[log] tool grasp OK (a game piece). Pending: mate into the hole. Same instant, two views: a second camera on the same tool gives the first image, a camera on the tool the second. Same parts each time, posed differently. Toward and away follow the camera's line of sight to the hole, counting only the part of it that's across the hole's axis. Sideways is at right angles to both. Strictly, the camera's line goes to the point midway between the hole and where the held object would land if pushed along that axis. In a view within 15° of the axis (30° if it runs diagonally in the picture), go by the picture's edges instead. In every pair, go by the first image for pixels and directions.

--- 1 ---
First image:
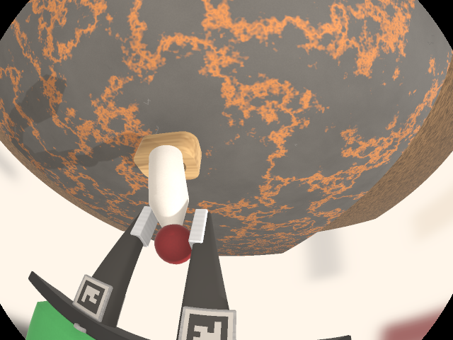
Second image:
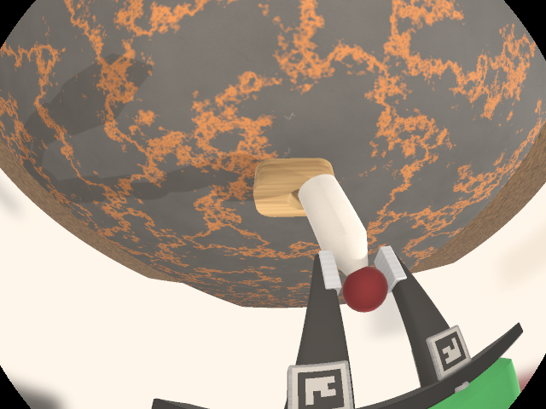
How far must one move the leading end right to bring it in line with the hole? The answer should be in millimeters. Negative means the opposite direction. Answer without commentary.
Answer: 6.2

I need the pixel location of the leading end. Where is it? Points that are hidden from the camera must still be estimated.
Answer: (165, 157)

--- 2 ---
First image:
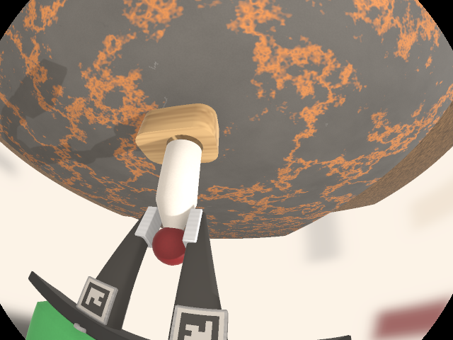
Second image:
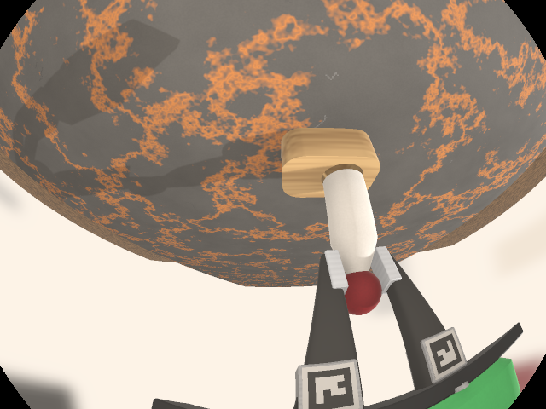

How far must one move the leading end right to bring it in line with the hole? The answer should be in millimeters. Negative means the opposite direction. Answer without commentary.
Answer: 0.0

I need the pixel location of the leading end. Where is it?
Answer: (184, 150)

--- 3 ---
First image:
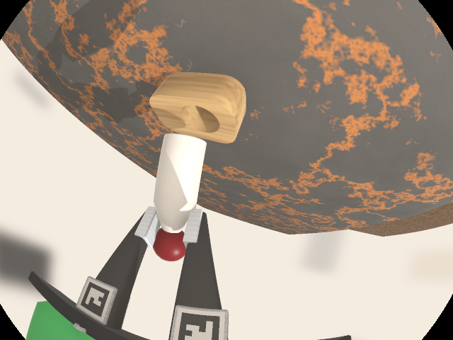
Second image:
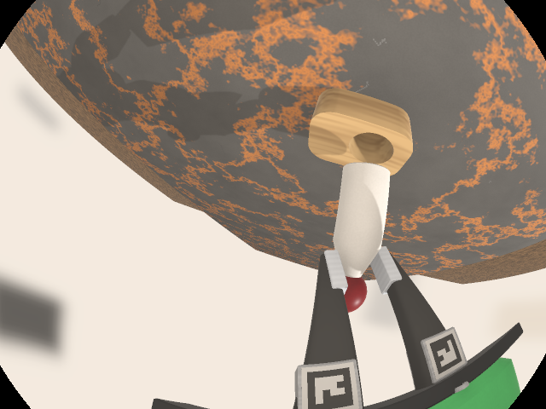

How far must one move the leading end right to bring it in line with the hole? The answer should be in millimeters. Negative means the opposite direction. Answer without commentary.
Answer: 2.0

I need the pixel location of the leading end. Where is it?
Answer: (185, 139)

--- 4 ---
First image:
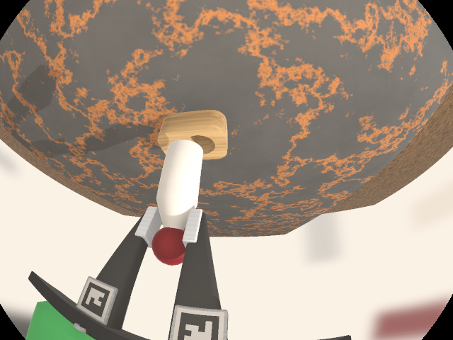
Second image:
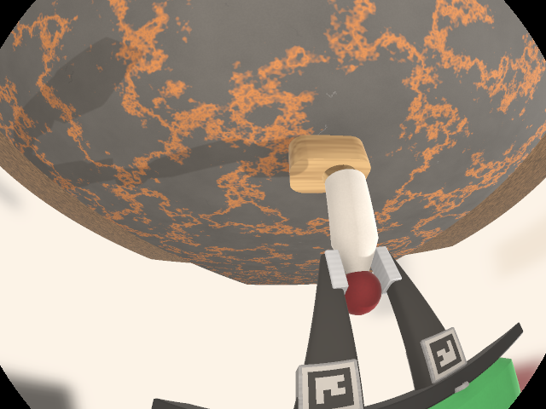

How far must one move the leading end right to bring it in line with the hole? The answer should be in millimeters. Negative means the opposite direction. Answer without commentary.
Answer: 9.3

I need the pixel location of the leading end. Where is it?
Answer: (185, 150)

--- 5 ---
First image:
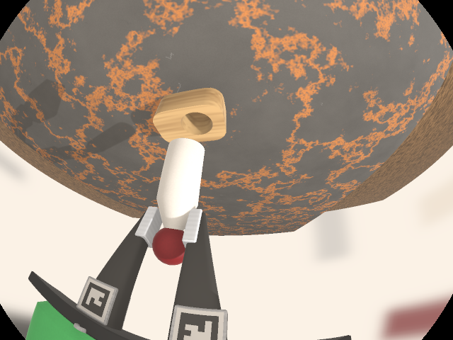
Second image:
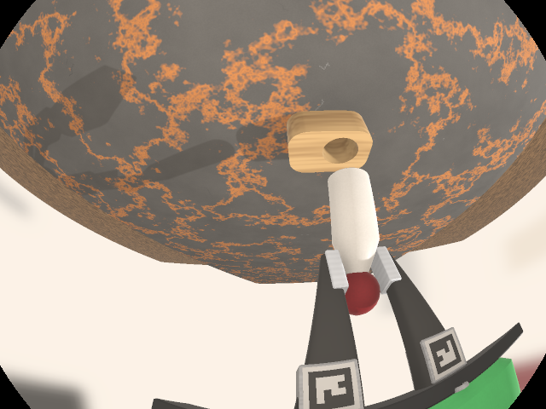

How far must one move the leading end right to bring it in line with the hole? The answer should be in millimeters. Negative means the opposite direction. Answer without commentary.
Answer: 3.9

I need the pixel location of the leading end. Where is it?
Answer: (186, 148)
